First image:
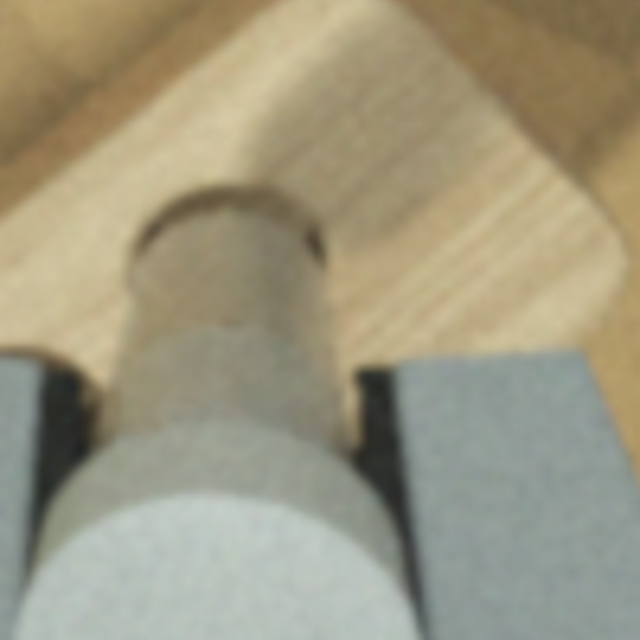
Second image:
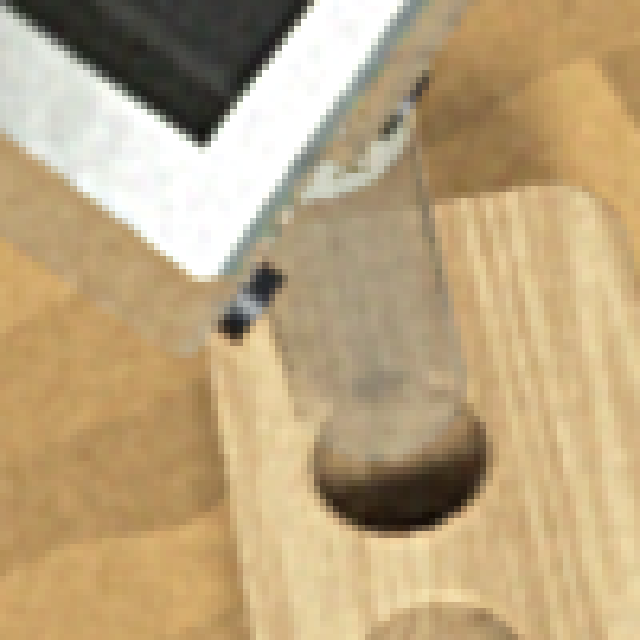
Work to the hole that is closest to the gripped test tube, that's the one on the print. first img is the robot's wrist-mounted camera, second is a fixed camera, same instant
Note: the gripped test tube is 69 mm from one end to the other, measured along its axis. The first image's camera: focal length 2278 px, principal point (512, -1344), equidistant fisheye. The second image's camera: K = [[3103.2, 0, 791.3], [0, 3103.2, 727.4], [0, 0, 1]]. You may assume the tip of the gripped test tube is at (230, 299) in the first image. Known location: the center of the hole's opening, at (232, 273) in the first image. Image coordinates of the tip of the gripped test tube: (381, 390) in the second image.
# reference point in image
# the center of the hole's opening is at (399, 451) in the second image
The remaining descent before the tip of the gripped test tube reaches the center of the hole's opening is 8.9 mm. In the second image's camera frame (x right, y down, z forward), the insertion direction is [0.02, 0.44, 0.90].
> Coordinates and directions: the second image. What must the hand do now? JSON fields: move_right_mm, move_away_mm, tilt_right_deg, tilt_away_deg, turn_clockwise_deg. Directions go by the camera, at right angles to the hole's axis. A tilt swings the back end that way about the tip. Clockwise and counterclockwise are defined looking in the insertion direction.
{"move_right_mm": 0.2, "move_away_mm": -0.1, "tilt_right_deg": 0, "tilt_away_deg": 0, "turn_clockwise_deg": 0}
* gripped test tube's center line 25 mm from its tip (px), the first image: (226, 393)
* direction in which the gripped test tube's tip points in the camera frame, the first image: [-0.11, 0.46, 0.88]
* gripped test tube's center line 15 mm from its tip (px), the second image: (352, 278)
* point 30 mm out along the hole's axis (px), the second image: (343, 228)
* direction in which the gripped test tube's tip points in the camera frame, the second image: [0.02, 0.44, 0.90]
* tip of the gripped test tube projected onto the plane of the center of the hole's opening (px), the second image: (396, 451)
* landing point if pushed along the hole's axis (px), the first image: (231, 271)

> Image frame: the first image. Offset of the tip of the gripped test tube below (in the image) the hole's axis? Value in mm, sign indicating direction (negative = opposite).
0

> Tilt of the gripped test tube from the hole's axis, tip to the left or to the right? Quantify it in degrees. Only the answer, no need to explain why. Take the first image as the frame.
0°
